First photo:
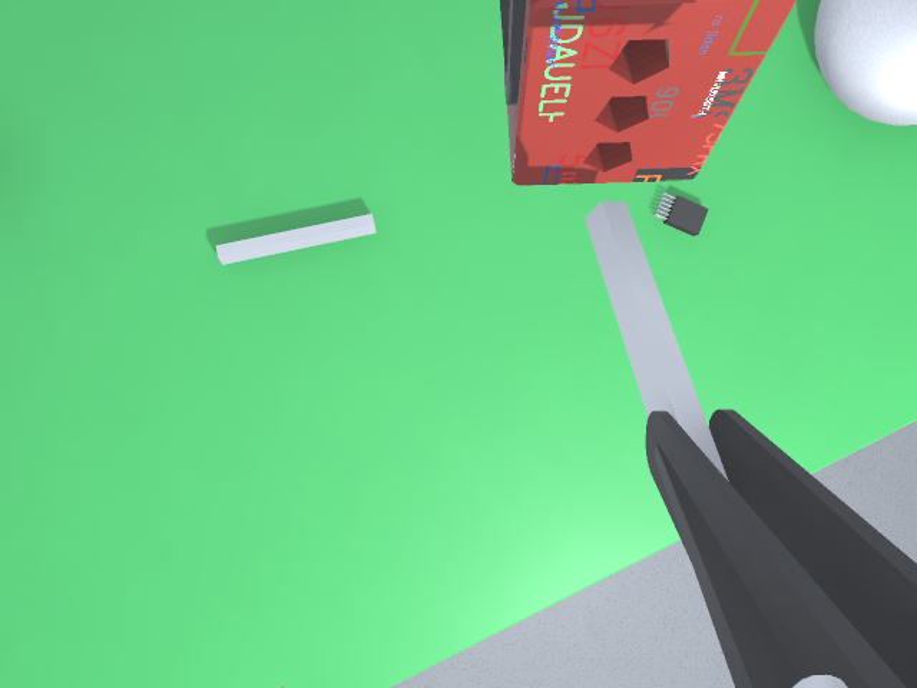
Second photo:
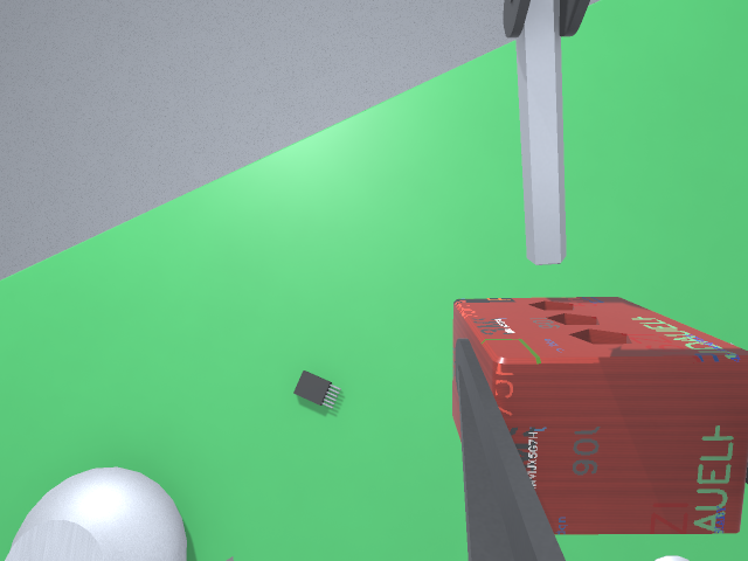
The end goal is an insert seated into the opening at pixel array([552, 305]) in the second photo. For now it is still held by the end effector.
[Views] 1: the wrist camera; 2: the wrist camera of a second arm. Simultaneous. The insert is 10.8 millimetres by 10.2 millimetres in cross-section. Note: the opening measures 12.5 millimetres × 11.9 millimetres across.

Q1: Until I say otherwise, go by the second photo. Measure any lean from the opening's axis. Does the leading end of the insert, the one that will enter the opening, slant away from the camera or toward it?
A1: away
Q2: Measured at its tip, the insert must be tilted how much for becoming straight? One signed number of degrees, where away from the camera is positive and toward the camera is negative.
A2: -11°
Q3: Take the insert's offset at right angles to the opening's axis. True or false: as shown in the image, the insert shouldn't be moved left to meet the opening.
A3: True
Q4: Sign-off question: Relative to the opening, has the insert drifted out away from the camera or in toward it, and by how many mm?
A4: Out away from the camera, 7.5 mm
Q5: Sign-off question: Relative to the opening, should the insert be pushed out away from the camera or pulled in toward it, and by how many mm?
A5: In toward the camera, 7.5 mm
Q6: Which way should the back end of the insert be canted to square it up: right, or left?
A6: It should be canted right.
